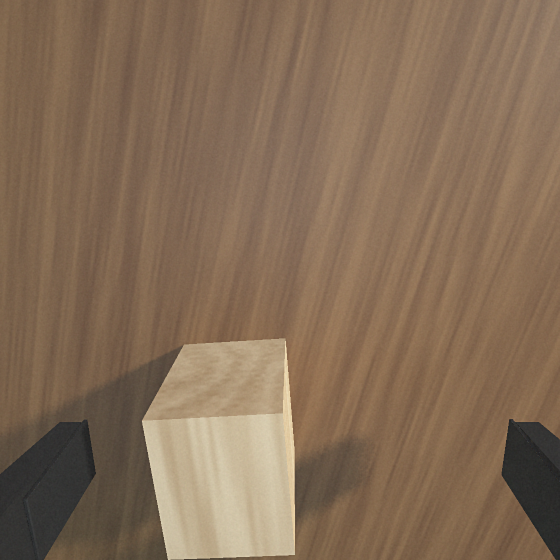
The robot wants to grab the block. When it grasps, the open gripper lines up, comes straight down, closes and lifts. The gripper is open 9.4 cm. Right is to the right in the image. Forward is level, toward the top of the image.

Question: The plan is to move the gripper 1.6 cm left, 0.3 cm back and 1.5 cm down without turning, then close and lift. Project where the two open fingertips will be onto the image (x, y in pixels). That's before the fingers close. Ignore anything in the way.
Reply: (58, 418) and (415, 418)

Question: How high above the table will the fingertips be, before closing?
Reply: 0.7 cm

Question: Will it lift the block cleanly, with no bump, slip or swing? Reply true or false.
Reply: true
